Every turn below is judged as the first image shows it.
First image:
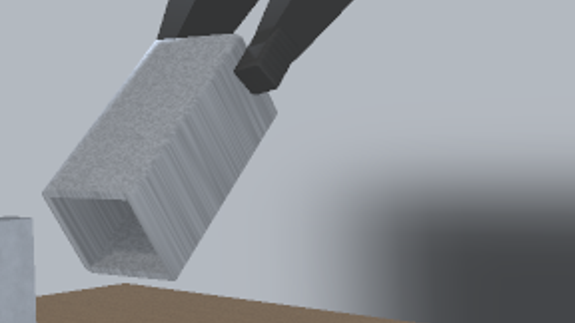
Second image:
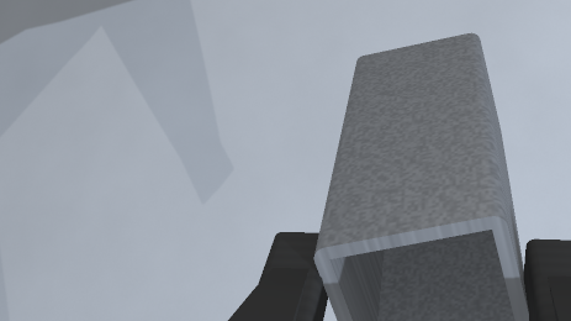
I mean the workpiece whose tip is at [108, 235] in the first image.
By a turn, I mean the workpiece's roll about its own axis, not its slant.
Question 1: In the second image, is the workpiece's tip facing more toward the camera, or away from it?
away
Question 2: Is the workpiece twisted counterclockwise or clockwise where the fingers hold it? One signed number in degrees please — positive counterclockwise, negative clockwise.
-14.6
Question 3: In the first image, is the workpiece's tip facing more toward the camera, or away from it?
toward
